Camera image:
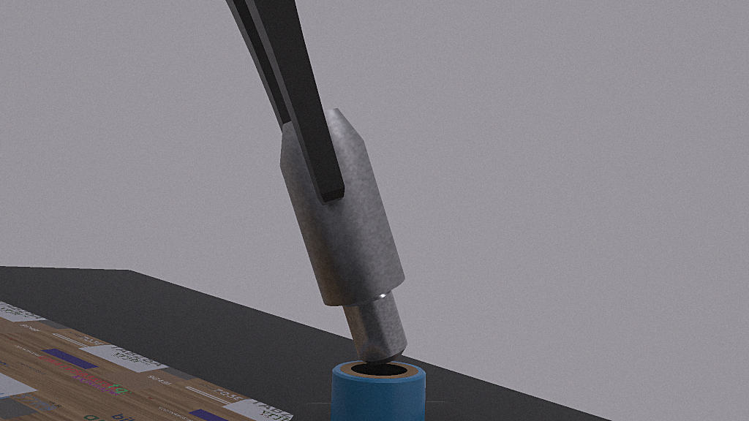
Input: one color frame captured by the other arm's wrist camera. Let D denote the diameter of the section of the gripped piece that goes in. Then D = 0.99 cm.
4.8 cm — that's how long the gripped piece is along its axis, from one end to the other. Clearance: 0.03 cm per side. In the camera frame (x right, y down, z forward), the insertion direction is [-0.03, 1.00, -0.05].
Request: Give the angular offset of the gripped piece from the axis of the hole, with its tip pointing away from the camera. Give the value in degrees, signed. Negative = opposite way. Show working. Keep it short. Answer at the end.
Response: If it were straight, the gripped piece would be seen about 79° from end-on
It's seen about 70° from end-on
Its back end leans 79 - 70 = 9° closer to the camera, so its tip points farther from the camera
So: 9

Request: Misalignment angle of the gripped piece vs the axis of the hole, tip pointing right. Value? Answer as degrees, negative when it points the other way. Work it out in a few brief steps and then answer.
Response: Tip at (385, 356)
30 mm back along its center line: (339, 210)
If it were straight, that would be at (390, 202)
The difference has a component of 49.3 px left
At about 5.19 px/mm, that's 49.3 / 5.19 = 9.5 mm
Its back end leans asin(9.5 / 30) = 18° that way, so its tip points right
So: 18

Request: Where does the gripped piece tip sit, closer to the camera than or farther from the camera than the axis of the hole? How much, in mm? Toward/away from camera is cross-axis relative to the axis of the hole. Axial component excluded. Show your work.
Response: Tip at (385, 356), hole at (379, 369)
Gap along the axis ≈ 1.3 mm
Pushed straight in, it lands at (385, 363)
Its miss has a component of 5.9 px farther from the camera
Scale that way ≈ 1.14 px/mm
Offset = 5.9 / 1.14 = 5.2 mm
So: farther, 5.2 mm

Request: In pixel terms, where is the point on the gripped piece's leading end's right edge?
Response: (402, 351)

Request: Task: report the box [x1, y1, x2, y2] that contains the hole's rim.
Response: [351, 363, 407, 376]

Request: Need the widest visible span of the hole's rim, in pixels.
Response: 56 px

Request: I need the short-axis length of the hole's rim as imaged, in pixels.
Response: 12 px

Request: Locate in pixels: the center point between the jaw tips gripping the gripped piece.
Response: (327, 207)

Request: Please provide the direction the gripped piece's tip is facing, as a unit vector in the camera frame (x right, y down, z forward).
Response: [0.29, 0.95, 0.12]

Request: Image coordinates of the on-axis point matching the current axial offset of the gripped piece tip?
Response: (379, 362)
